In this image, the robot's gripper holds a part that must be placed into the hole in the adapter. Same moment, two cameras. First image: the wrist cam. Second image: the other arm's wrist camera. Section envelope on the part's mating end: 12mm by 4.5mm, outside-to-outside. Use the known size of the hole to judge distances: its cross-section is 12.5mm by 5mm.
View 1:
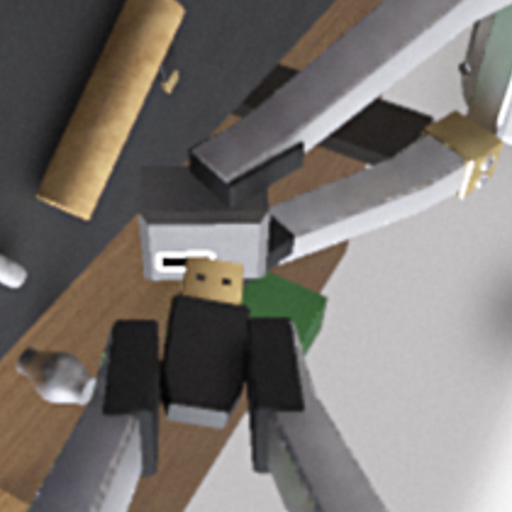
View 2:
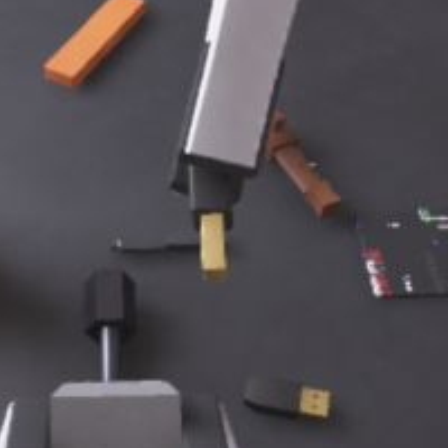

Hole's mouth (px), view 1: (186, 261)
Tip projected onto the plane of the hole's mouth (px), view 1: (212, 190)
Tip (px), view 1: (214, 264)
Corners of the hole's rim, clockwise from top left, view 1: (160, 255), (211, 254), (211, 267), (161, 268)
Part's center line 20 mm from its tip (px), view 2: (210, 186)
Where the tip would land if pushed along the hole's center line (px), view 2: (218, 380)
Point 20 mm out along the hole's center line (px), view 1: (186, 327)
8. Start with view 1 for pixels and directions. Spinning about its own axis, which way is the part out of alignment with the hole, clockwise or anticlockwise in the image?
It's out clockwise.
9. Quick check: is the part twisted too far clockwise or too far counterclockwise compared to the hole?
clockwise
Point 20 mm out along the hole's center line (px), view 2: (98, 291)
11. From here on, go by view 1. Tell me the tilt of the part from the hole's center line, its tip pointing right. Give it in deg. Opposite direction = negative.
6
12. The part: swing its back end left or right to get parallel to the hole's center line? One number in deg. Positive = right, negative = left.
6
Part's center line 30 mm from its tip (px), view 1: (200, 389)
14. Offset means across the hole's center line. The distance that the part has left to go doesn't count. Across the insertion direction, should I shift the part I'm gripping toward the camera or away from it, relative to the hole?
I should shift it away from the camera.
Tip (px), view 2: (215, 276)
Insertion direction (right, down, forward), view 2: [0.02, 1.00, -0.09]
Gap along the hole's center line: 21.9 mm
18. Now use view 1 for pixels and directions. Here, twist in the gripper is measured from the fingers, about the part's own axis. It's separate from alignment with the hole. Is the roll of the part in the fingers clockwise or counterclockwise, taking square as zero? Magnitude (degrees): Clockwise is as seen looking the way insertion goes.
Clockwise, 9°
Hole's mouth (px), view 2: (100, 382)
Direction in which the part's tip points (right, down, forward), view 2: [0.02, 0.98, -0.20]
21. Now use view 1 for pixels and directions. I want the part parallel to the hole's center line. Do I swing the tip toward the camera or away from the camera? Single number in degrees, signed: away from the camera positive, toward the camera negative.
0
